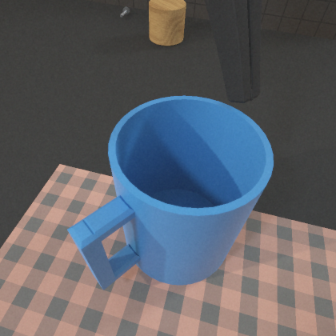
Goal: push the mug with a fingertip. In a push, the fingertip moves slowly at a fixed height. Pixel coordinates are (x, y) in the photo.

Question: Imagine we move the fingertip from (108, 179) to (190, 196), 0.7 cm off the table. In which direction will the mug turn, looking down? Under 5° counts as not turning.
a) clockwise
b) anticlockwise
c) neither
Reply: a

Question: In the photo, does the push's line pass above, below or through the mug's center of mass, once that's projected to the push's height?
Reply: Above it

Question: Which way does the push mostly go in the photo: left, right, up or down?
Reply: right
